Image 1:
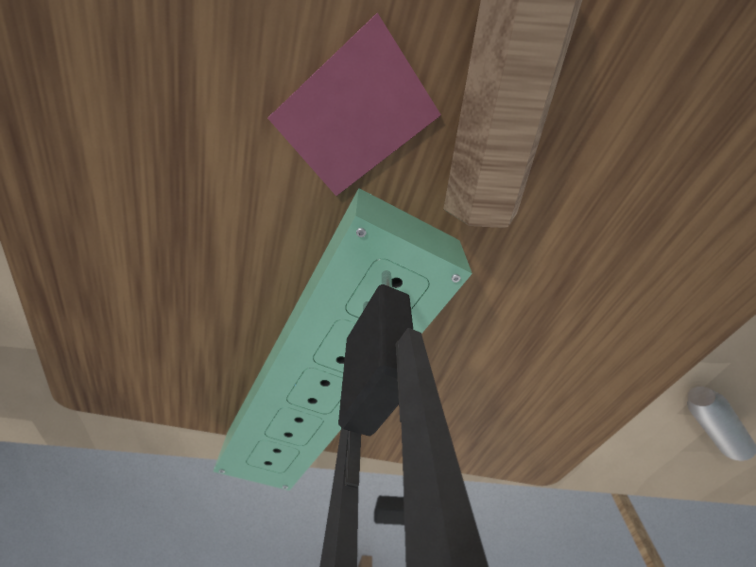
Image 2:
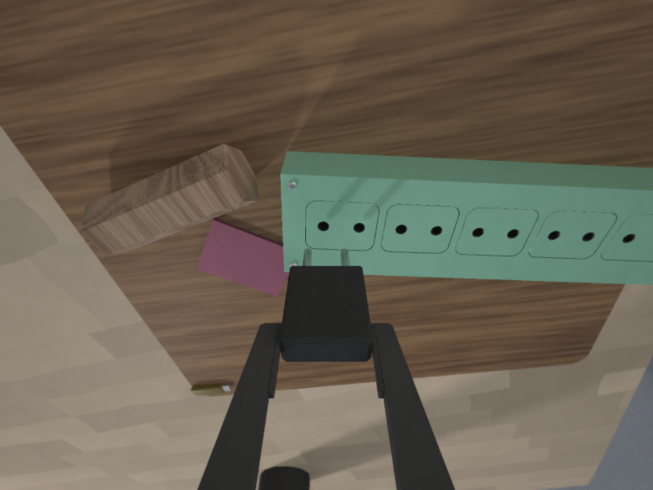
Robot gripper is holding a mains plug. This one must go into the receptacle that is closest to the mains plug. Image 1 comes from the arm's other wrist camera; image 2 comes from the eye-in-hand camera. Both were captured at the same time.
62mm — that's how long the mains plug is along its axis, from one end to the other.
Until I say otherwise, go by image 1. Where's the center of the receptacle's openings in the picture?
(386, 296)
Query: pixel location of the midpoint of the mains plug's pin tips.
(376, 289)
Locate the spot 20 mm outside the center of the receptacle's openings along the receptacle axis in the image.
(387, 324)
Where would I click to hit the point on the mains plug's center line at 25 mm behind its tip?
(376, 327)
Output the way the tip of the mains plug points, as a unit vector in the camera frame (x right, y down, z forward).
[0.00, -0.58, 0.82]
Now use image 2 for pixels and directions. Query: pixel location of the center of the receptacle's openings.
(341, 227)
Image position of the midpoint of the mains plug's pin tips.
(326, 251)
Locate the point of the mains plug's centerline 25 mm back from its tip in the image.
(326, 283)
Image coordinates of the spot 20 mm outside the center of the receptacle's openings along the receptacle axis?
(342, 249)
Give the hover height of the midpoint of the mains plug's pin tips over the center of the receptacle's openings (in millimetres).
9.2 mm
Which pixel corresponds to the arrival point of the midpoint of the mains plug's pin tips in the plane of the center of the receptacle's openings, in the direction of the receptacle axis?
(326, 241)
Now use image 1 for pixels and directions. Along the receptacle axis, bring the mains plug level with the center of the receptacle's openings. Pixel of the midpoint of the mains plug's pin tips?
(376, 277)
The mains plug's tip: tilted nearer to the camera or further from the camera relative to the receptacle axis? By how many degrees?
0 degrees
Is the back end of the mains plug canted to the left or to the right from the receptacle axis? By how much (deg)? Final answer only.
0 degrees
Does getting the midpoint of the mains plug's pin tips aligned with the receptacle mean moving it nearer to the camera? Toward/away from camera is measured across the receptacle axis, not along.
No
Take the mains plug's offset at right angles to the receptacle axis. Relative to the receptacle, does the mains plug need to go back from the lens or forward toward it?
Back from the lens, 11.2 mm.
